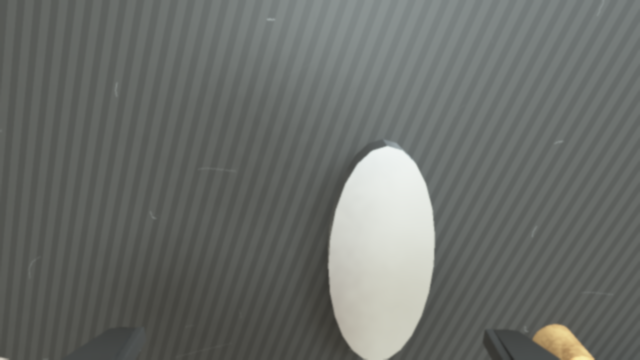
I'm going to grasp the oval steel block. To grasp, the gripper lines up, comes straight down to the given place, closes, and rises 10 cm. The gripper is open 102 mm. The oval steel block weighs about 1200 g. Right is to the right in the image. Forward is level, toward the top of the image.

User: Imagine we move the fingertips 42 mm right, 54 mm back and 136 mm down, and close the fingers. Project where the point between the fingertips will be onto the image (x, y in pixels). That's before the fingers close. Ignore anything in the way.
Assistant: (378, 255)

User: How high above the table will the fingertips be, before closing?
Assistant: 8 mm

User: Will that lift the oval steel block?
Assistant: Yes.
